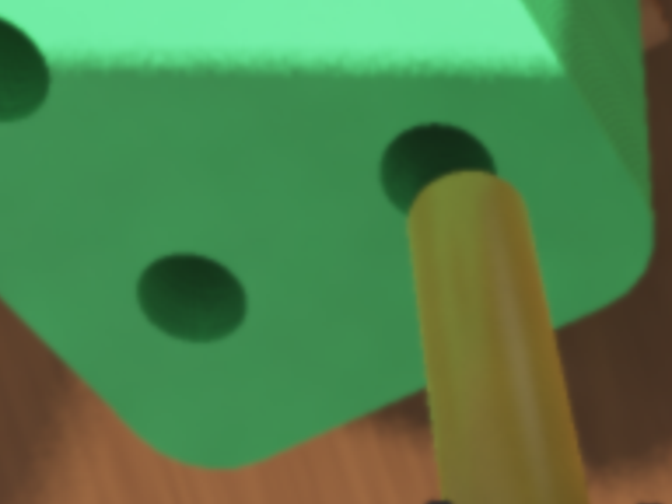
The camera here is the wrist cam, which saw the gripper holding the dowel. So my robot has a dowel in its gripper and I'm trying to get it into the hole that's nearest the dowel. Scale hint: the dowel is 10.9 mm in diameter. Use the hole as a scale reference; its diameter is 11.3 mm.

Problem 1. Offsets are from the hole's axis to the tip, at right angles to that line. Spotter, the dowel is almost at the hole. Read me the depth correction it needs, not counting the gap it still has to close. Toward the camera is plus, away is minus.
-3.8 mm
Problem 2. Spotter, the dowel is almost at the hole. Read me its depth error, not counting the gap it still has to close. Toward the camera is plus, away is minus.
+3.8 mm
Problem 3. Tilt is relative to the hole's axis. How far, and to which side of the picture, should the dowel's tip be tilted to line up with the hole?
8° to the right
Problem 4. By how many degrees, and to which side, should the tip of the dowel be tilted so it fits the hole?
8° to the right
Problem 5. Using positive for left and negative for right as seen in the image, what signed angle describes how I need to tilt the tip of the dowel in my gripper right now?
-8°
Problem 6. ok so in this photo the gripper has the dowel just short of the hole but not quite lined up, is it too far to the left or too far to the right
too far to the right
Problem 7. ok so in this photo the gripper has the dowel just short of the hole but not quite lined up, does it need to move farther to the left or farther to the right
farther to the left
